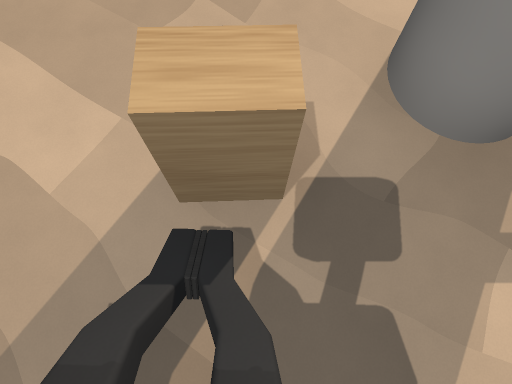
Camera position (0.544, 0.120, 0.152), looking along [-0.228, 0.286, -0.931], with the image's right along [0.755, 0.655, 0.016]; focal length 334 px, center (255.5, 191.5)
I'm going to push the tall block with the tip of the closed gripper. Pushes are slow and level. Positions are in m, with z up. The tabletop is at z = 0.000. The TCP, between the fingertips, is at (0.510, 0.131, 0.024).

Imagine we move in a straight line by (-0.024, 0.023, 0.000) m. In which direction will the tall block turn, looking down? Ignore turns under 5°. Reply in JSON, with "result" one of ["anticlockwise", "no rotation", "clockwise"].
{"result": "clockwise"}
